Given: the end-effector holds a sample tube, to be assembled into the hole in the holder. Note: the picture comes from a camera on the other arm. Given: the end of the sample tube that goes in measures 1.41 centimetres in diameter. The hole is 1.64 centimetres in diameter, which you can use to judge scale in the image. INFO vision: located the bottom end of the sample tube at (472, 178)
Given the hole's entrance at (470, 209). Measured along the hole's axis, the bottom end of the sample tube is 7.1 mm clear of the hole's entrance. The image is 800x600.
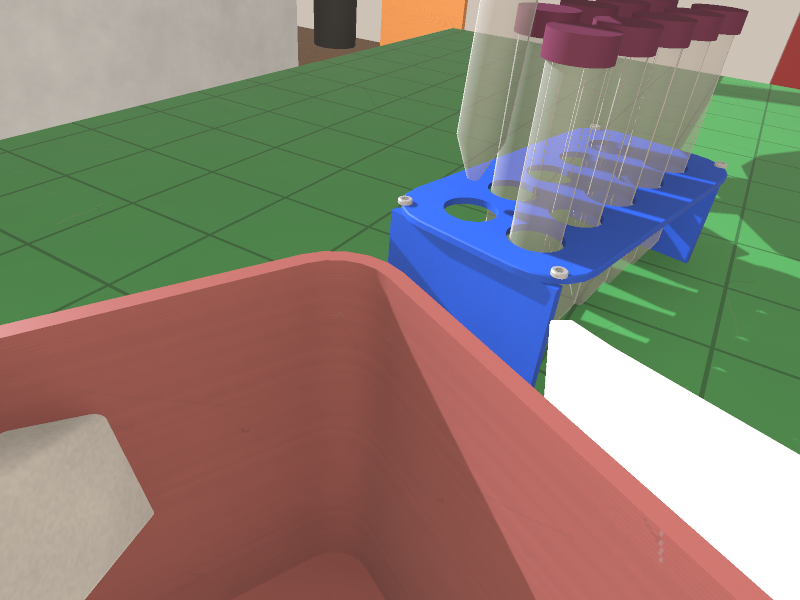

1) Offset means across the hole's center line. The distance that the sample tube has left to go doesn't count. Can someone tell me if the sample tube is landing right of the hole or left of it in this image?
It's landing left of it.

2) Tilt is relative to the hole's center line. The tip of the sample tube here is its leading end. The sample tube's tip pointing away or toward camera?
away

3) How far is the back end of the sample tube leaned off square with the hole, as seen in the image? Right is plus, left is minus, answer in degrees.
2.5°

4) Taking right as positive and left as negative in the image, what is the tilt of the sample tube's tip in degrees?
-2.5°

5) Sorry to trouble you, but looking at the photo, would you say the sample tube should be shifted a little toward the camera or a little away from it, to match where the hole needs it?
toward

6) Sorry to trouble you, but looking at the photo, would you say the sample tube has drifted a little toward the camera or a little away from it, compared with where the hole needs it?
away

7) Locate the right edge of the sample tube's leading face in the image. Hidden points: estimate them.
(478, 179)

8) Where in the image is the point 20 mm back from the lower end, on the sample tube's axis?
(486, 111)

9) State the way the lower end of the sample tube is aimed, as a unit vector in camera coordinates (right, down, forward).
[-0.11, 0.79, 0.60]

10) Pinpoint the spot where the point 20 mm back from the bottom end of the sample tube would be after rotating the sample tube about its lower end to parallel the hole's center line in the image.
(483, 110)

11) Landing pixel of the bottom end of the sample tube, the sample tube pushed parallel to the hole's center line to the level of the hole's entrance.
(469, 199)
